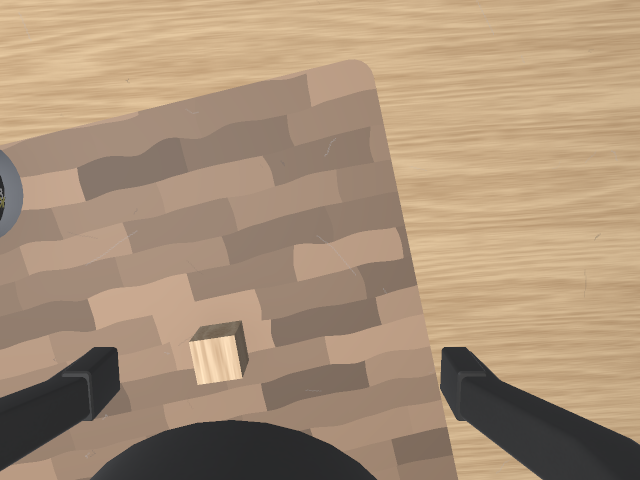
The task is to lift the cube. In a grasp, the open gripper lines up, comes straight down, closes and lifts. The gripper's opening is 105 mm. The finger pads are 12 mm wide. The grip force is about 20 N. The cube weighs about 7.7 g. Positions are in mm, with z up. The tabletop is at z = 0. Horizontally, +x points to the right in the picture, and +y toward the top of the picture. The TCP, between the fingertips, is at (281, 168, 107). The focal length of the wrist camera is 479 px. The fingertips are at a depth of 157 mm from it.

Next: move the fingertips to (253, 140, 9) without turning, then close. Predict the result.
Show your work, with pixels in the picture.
Open fingertips: (146, 339) and (341, 339)
Their height above the table: 9 mm
Way in: clear.
The fingers overlap it by 15 mm from their tips.
Width at the pads: 23 mm
Once gripped, the pads press on it head-on.
Weight: about 7.7 g
Center of mass: (220, 351), 6 mm horizontally from the middle of where it's gripped
The pads can hold that.
Answer: It's held firmly, and lifts cleanly.

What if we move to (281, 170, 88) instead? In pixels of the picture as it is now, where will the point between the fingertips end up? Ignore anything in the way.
(284, 341)

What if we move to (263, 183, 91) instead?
(231, 310)

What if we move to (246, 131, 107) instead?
(178, 470)

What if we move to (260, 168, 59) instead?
(241, 321)
